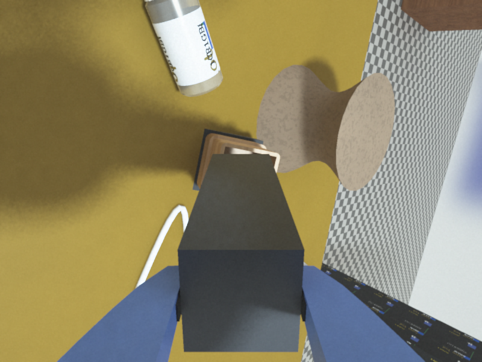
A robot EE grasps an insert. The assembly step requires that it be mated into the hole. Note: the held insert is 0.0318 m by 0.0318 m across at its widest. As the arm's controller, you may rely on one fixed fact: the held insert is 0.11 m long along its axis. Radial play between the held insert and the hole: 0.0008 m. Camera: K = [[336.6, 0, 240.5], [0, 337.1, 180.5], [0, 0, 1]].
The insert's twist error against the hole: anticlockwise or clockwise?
The twist error is anticlockwise.
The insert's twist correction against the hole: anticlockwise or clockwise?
The twist correction is clockwise.
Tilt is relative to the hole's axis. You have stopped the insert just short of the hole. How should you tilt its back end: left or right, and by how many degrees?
Right, 14°
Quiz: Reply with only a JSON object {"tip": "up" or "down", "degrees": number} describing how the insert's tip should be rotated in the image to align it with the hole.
{"tip": "down", "degrees": 5}
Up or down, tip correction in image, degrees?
Down 5°
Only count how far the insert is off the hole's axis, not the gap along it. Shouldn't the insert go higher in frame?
No
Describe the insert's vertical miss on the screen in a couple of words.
Too far up
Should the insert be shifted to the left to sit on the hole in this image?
No
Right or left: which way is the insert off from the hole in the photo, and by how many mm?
Left, 6.1 mm
